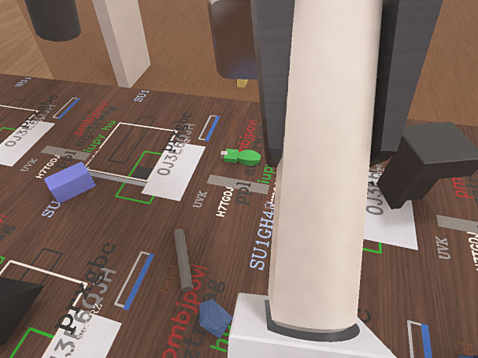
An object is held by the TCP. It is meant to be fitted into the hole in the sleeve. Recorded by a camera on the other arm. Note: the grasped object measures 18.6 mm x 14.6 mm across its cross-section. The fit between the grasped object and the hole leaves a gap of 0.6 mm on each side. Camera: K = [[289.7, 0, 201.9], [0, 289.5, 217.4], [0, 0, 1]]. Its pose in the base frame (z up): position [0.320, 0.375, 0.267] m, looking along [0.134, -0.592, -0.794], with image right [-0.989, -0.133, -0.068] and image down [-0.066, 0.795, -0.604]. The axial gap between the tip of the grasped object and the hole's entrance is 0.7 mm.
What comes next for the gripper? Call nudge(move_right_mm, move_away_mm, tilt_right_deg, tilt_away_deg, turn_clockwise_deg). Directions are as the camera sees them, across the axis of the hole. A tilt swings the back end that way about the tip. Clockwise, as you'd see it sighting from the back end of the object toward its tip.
nudge(0.0, 0.0, 0, 0, 0)
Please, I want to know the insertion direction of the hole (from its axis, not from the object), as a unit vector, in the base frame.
[0.00, 0.78, -0.63]
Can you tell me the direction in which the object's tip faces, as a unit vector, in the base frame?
[0.00, 0.78, -0.63]
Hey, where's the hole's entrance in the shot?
(298, 316)
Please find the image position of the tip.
(298, 312)
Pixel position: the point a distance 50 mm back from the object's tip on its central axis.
(319, 33)
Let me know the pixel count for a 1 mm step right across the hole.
5.8
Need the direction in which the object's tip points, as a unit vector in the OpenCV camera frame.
[-0.06, 1.00, 0.04]
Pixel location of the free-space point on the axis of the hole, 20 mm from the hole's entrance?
(306, 207)
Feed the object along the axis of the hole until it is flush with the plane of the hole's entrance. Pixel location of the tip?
(298, 316)
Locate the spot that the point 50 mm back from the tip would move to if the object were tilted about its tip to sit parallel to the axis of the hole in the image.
(319, 33)
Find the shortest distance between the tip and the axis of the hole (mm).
0.0 mm
